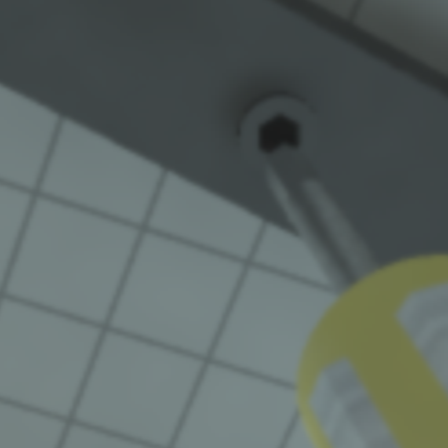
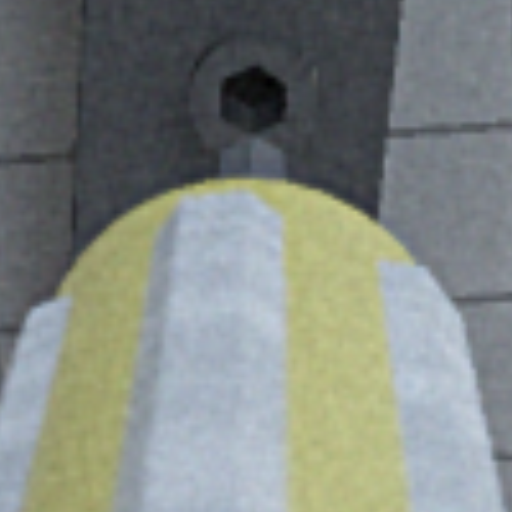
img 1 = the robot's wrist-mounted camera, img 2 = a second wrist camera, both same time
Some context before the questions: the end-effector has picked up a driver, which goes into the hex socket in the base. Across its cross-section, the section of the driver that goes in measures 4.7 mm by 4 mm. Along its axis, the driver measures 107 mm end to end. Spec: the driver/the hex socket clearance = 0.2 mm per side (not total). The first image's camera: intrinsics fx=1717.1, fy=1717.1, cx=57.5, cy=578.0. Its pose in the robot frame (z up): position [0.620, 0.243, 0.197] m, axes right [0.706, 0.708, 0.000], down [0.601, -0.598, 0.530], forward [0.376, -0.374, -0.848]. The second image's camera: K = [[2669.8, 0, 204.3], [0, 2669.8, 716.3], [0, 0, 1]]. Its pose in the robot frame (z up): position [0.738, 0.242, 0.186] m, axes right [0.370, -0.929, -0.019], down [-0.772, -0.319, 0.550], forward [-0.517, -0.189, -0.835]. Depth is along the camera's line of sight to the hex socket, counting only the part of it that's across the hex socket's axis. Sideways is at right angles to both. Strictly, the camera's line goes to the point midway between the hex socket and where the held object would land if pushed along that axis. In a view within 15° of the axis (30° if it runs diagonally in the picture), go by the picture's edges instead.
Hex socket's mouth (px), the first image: (279, 136)
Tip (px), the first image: (283, 164)
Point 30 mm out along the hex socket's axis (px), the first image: (314, 236)
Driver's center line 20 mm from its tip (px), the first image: (335, 244)
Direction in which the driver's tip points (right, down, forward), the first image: [-0.14, -0.57, 0.81]
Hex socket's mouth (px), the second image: (253, 100)
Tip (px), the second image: (251, 169)
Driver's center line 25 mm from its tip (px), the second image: (248, 275)
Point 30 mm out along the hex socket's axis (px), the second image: (250, 285)
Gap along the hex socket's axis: 1.0 cm
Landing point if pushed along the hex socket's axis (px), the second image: (252, 111)
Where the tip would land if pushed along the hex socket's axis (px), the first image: (273, 133)
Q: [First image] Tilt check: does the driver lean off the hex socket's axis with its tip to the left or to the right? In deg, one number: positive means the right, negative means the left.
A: -6
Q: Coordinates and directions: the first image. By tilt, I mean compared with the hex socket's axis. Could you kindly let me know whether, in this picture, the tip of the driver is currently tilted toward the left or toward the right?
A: The tip is tilted toward the left.
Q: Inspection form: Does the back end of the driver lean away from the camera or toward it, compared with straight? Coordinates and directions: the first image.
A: The back end leans 6° away from the camera.
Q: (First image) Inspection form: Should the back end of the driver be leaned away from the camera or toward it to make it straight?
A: The back end should be leaned 6° toward the camera.
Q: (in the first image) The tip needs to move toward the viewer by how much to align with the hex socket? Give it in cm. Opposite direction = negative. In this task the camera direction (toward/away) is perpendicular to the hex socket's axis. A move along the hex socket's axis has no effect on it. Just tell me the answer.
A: -0.1
